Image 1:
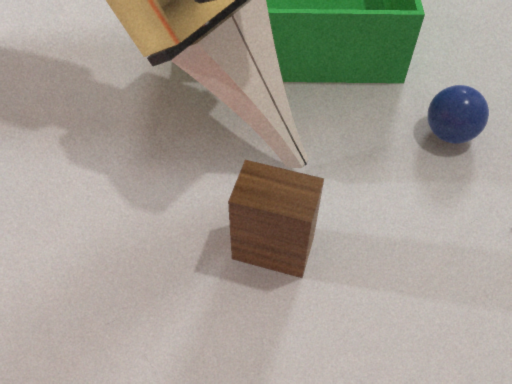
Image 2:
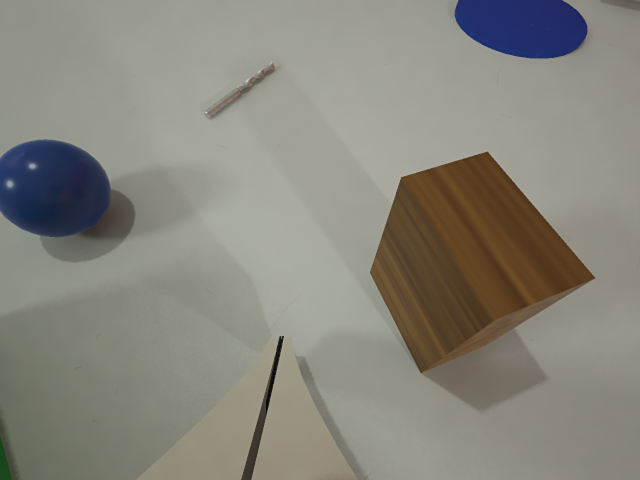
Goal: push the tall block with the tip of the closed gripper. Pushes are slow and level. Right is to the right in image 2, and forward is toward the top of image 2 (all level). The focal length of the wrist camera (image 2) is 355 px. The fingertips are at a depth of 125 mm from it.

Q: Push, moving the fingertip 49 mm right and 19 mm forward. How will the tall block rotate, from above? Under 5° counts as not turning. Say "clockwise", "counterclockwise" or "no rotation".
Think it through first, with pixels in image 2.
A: The push goes from (282, 356) to (412, 305).
In image 2, it goes mostly right.
The center of mass is at (450, 274). Projected to the push's height, it's at (431, 298).
The push's line passes through the center of mass.
Pushing right, through the center of mass, slides it with almost no turn.
Answer: no rotation
